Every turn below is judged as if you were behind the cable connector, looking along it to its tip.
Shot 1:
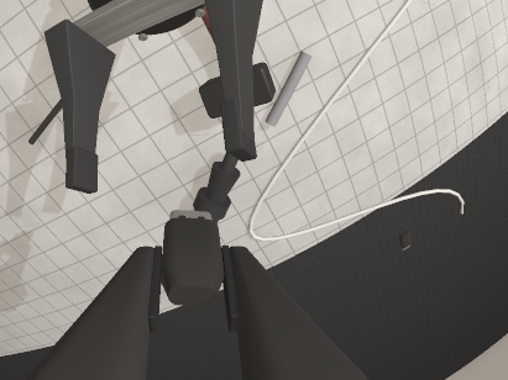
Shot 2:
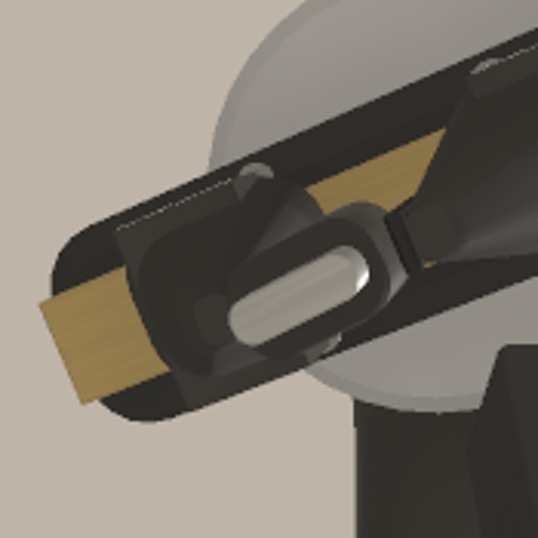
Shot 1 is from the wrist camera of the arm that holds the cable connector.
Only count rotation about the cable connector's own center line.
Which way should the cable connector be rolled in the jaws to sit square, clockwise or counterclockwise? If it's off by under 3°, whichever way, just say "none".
Counterclockwise

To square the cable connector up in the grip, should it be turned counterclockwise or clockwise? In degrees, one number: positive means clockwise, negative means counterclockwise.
-5
